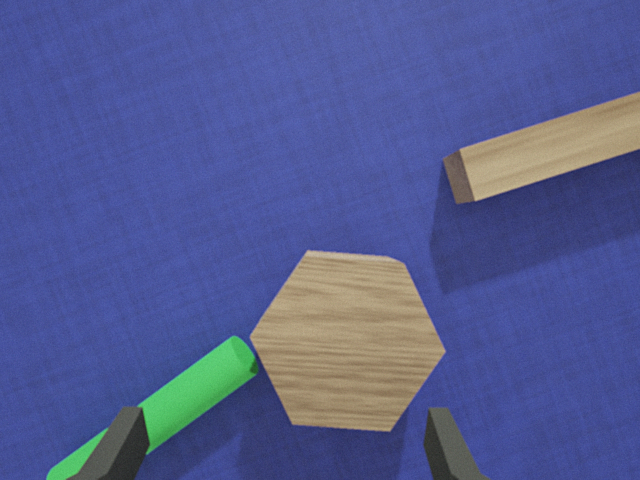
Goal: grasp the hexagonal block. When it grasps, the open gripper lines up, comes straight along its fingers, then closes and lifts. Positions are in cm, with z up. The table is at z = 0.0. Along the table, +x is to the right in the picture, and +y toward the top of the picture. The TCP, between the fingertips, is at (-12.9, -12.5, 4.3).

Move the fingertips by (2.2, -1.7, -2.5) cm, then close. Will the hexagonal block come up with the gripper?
No

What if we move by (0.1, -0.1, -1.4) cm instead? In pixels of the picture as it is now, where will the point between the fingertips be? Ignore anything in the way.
(291, 411)
